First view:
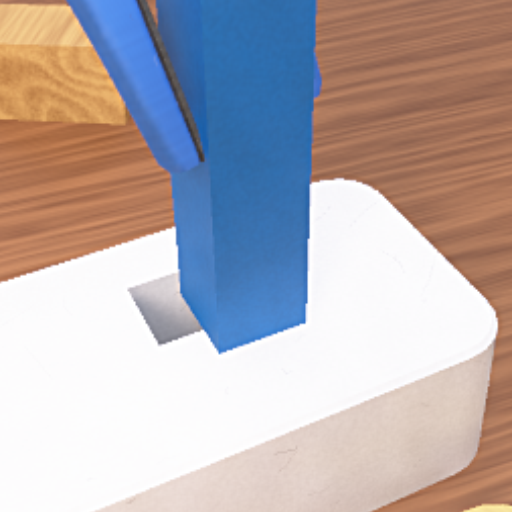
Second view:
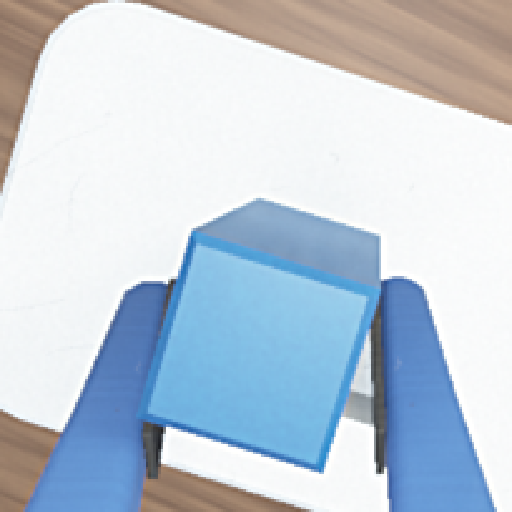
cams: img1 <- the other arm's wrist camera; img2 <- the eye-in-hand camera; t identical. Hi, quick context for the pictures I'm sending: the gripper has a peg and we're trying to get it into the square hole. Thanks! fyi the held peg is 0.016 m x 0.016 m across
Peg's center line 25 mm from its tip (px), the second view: (289, 298)
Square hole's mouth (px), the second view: (338, 350)
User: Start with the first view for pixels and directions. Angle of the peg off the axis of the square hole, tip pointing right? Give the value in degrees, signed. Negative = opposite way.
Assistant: -2
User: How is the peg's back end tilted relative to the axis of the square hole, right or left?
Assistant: Right
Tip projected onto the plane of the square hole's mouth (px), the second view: (302, 276)
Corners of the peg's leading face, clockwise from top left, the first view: (187, 299), (261, 274), (299, 325), (222, 352)
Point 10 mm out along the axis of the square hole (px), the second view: (337, 365)
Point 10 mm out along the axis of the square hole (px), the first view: (180, 257)
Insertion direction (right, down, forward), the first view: [0.04, 0.76, 0.64]
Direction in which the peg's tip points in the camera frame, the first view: [0.01, 0.76, 0.65]
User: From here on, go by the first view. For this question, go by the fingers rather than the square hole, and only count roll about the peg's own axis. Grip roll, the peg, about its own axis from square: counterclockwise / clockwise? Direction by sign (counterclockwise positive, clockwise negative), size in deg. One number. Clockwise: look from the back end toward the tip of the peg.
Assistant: -18
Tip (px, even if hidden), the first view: (242, 312)
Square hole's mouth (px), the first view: (186, 301)
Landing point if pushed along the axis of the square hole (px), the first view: (242, 314)
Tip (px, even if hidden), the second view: (302, 276)
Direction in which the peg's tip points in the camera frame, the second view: [0.02, -0.14, 0.99]
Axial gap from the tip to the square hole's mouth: 0.5 mm
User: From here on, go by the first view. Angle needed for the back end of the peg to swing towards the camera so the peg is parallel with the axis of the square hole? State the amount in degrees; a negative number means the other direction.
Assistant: -1
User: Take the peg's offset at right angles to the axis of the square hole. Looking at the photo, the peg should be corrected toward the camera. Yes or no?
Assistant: No
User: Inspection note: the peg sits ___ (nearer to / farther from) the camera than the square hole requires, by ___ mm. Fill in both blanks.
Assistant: Nearer to, 4.8 mm
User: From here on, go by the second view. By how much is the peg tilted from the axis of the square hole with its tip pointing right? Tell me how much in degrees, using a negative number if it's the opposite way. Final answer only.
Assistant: 1
